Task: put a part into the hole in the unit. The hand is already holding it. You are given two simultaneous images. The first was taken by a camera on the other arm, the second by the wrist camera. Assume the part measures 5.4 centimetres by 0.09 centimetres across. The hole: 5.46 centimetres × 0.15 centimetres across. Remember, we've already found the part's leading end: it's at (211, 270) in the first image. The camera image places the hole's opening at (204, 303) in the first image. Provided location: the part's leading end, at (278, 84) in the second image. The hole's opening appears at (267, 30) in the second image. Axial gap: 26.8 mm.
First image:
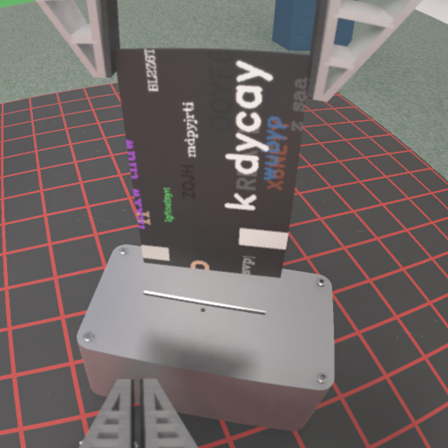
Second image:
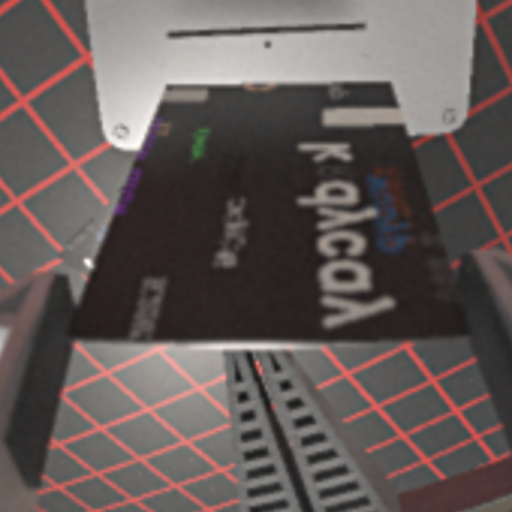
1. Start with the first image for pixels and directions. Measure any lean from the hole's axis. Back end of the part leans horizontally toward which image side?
Left

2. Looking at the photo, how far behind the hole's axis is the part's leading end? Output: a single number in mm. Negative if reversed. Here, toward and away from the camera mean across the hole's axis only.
-4.7

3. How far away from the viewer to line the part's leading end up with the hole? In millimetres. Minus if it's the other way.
4.7
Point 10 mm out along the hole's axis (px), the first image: (206, 288)
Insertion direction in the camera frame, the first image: [0.03, 0.72, 0.69]
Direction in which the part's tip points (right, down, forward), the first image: [0.10, 0.73, 0.68]
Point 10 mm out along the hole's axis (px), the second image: (268, 42)
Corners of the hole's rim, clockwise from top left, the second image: (170, 32), (363, 24), (363, 29), (170, 37)
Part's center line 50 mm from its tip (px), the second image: (272, 198)
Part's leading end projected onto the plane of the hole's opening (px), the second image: (273, 46)
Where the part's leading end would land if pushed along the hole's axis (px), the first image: (206, 312)

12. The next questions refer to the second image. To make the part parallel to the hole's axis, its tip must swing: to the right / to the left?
Left

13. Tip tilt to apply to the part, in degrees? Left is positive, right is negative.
+4.0°
